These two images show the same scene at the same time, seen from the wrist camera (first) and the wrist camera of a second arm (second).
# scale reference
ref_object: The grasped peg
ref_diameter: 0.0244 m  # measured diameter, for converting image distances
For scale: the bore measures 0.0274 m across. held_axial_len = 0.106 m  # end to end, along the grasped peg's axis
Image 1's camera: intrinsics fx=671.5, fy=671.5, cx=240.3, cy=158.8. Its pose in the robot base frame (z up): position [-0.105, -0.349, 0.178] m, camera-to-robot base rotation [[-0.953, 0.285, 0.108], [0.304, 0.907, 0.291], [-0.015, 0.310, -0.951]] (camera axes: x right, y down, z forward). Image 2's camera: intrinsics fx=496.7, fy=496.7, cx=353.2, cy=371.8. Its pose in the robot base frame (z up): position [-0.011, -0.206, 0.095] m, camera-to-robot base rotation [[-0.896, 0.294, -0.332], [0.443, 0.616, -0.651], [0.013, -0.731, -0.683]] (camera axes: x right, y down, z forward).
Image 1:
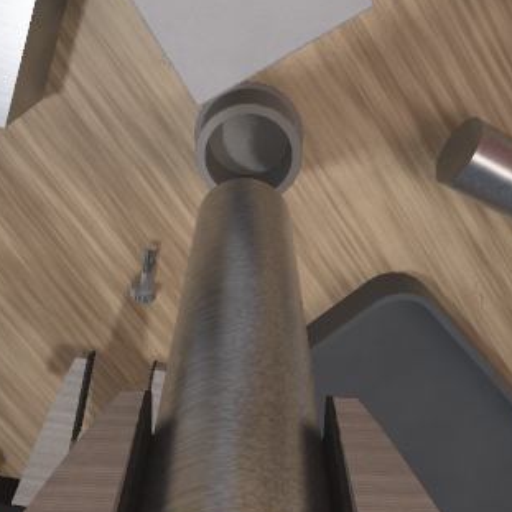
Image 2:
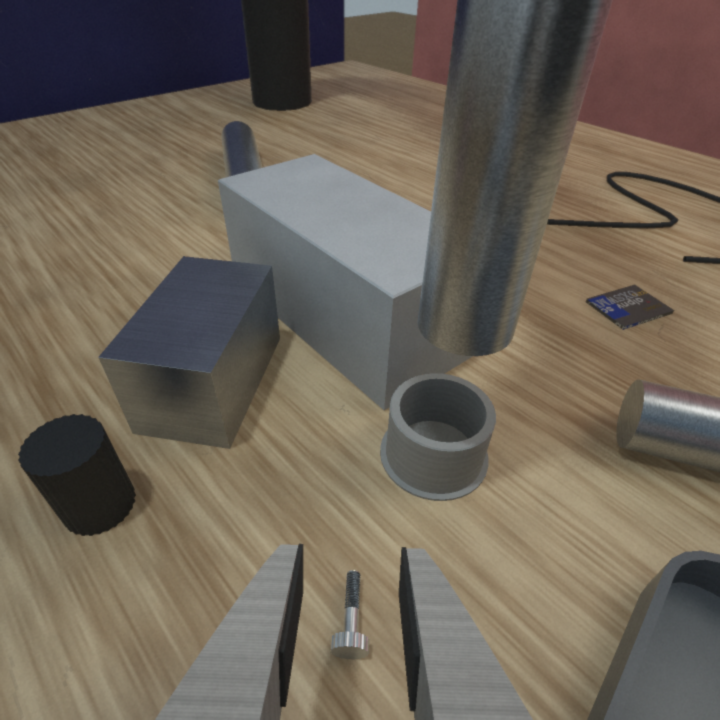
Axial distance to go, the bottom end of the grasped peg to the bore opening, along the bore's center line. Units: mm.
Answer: 38 mm

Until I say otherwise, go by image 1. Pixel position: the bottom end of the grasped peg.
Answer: (243, 222)

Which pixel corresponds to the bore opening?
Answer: (248, 156)

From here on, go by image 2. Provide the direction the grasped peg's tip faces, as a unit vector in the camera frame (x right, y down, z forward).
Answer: [-0.01, 0.73, 0.68]

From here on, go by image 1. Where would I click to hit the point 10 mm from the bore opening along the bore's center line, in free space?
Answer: (248, 166)

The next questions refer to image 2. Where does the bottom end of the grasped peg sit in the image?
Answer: (465, 325)

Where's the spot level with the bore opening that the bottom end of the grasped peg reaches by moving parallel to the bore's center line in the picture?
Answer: (444, 422)

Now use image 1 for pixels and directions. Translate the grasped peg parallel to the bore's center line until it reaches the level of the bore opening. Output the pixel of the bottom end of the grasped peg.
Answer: (245, 174)

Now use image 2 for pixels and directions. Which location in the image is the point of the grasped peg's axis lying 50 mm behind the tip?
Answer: (509, 112)

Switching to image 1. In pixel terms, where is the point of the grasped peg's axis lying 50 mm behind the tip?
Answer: (240, 326)

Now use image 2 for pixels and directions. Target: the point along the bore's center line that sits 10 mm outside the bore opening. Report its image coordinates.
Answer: (447, 386)

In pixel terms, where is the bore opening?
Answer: (442, 408)

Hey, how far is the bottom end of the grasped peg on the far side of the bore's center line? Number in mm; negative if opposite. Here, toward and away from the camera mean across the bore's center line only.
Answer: -6

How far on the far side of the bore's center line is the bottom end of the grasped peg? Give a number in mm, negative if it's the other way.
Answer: -6

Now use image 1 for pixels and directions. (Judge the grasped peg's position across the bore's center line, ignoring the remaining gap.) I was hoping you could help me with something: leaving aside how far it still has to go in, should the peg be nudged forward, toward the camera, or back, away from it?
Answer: forward

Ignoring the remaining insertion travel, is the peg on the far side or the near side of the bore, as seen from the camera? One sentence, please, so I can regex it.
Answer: It is on the far side.
